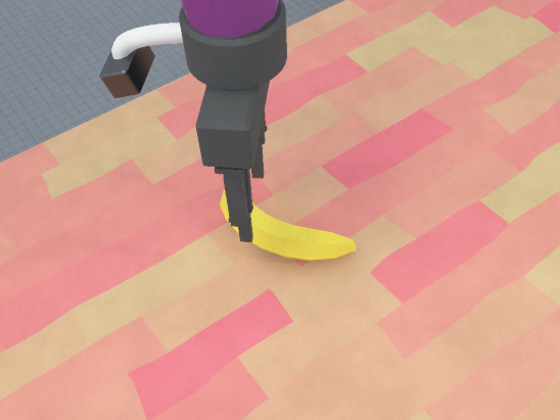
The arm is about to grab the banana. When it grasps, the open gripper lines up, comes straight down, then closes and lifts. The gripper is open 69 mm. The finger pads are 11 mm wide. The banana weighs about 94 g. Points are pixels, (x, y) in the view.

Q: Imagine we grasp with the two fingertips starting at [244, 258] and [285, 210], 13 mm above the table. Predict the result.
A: It's held firmly, and lifts cleanly.
